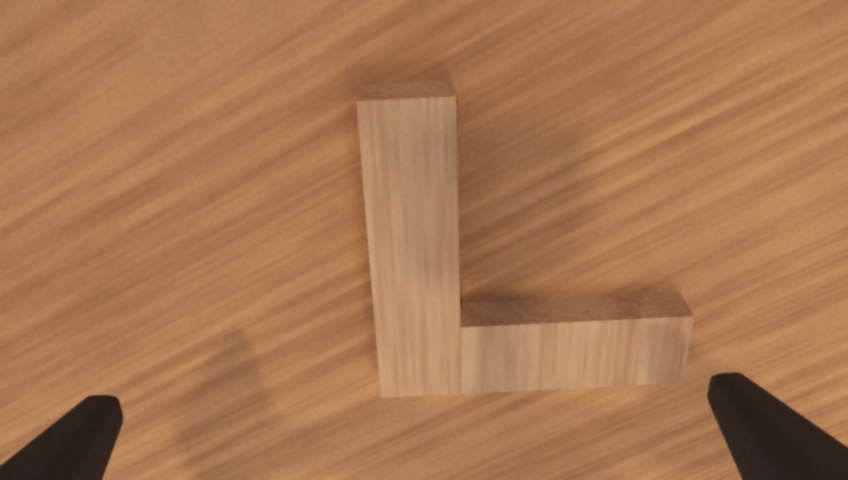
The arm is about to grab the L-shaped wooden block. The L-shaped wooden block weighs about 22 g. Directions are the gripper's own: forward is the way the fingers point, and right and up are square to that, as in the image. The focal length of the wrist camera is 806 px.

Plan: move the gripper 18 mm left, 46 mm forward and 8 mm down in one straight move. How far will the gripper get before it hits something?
All the way

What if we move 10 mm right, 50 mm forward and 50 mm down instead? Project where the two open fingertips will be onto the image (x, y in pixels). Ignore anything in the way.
(254, 425) and (653, 411)

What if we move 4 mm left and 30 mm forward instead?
(145, 312) and (642, 295)

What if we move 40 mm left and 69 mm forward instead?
(44, 230) and (461, 216)
